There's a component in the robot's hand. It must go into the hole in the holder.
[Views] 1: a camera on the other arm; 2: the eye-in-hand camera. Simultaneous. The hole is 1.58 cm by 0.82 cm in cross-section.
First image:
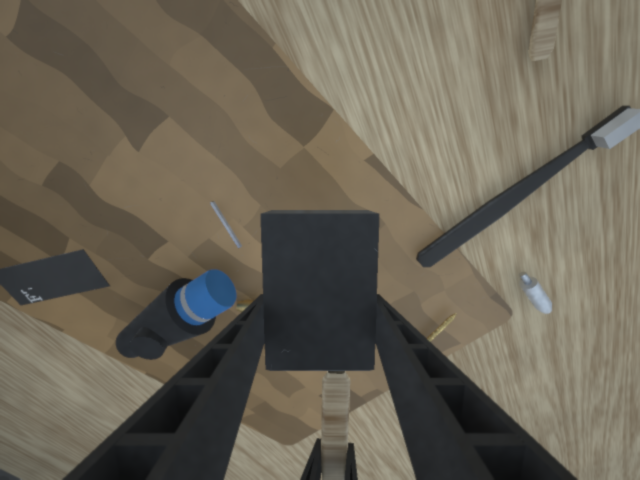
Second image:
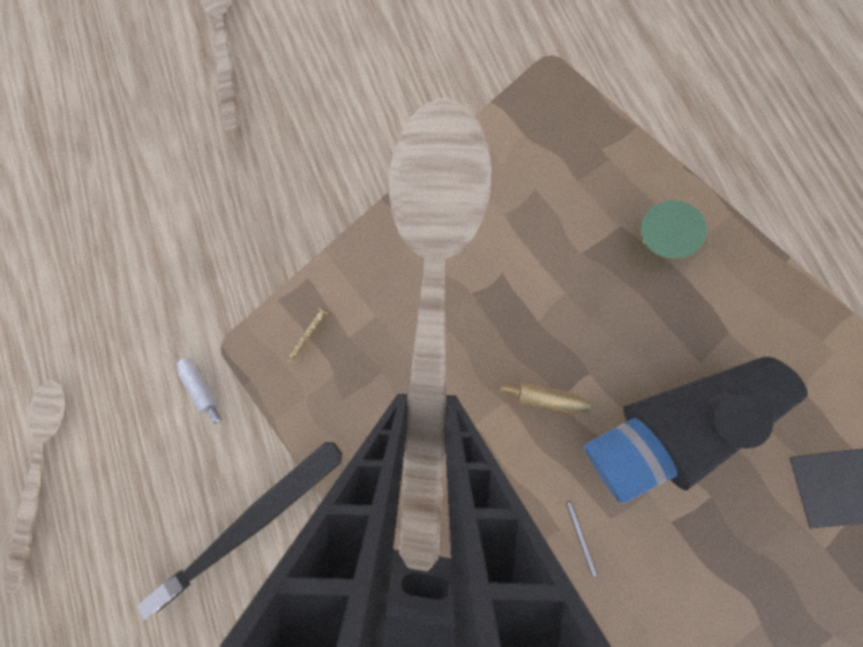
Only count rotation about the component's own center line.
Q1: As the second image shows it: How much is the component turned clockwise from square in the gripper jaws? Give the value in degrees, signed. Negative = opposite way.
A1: 9
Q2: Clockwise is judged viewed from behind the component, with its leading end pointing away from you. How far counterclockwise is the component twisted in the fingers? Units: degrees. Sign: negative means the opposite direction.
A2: -9
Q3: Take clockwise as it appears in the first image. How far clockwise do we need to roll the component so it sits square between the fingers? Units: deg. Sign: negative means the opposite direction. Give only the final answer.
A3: 9
